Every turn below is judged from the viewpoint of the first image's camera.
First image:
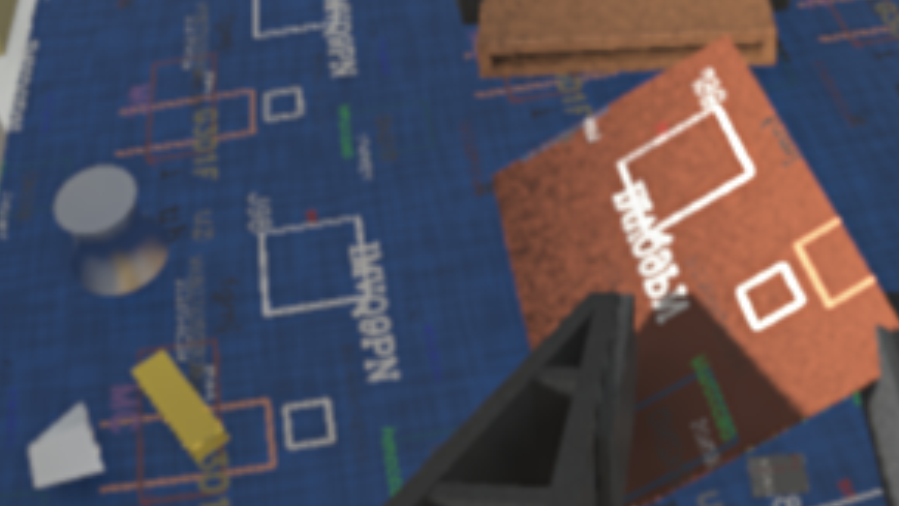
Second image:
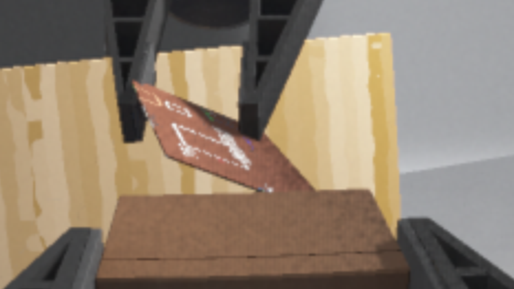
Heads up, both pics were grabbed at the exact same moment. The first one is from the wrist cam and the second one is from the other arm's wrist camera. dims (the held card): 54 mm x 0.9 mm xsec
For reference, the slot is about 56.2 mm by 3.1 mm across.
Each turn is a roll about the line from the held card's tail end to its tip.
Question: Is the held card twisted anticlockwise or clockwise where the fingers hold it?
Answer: anticlockwise
